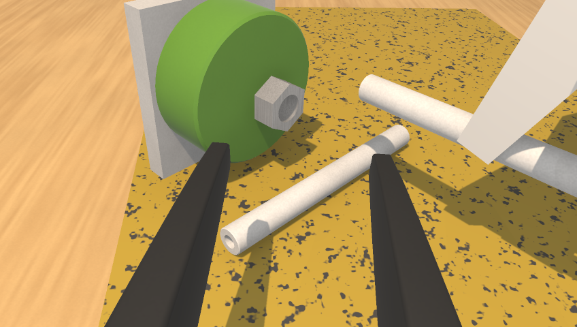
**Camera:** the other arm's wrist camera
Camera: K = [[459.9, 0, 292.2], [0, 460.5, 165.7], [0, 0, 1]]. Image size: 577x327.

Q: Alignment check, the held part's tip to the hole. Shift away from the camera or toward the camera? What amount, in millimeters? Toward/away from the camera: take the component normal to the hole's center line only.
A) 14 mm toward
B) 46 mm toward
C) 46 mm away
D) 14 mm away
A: A
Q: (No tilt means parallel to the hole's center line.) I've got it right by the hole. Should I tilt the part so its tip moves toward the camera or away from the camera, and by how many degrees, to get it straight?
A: Tip toward the camera, 7°
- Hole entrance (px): (288, 108)
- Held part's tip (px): (367, 87)
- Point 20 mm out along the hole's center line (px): (324, 126)
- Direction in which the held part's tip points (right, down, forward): [-0.66, -0.43, 0.61]
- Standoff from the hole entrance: 23 mm
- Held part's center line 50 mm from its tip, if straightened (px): (480, 134)
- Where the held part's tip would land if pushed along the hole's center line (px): (325, 70)
